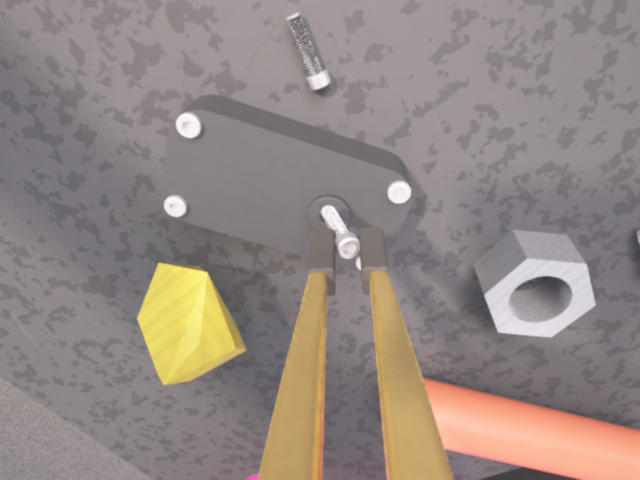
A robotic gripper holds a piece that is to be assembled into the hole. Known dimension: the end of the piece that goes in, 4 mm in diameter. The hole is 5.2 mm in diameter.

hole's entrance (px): (328, 217)
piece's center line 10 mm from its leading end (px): (338, 229)
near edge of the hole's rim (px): (329, 209)
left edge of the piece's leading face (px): (321, 211)
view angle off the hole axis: 31°
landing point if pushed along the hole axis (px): (329, 196)
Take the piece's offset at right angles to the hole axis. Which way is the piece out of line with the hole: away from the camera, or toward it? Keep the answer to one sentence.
It is out of line toward the camera.
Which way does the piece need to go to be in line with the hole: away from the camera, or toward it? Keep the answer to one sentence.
It needs to go away from the camera.
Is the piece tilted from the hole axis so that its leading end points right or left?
left
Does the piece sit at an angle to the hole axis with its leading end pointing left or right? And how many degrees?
18° left
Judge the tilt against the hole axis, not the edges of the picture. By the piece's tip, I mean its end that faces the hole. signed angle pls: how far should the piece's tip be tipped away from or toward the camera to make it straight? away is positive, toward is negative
-2°
